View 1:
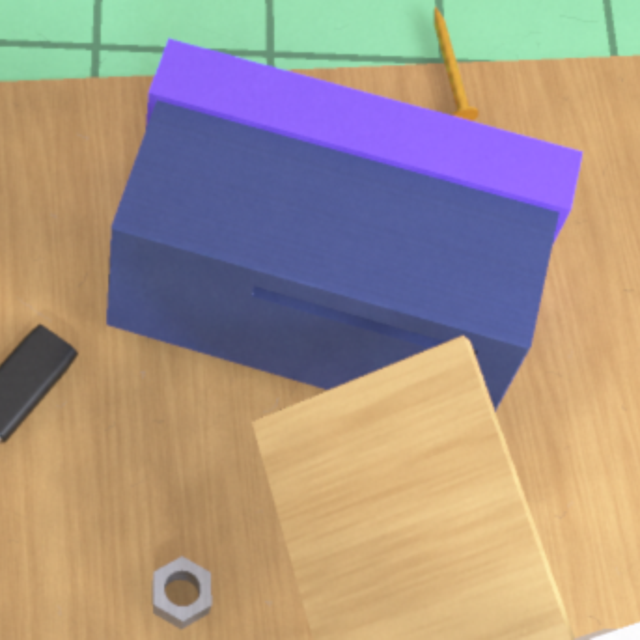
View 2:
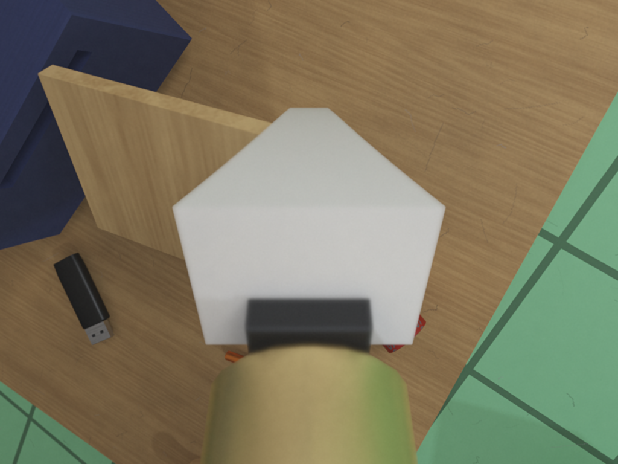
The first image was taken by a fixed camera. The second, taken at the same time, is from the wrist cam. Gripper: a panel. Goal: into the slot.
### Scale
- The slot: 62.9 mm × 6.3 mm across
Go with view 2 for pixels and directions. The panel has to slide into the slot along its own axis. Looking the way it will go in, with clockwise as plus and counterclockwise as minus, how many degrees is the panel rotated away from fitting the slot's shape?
-30°
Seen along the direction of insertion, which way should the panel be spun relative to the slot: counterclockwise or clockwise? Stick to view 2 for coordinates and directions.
It should be spun clockwise.
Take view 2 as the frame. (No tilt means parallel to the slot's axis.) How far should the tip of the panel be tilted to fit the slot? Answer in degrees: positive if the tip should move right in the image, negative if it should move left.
+24°
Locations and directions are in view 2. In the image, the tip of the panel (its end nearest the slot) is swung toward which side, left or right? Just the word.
left
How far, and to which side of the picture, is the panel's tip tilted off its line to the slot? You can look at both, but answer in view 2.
24° to the left
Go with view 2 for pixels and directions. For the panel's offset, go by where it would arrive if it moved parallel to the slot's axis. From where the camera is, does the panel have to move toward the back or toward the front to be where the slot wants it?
back
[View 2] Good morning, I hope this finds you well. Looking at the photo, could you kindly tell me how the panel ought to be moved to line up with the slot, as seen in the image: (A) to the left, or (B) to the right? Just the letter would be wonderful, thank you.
A
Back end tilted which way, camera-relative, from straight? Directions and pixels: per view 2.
Toward the camera.
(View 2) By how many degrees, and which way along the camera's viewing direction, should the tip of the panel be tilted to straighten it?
19° toward the camera
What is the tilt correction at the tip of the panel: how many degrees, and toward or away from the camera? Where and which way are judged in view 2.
19° toward the camera
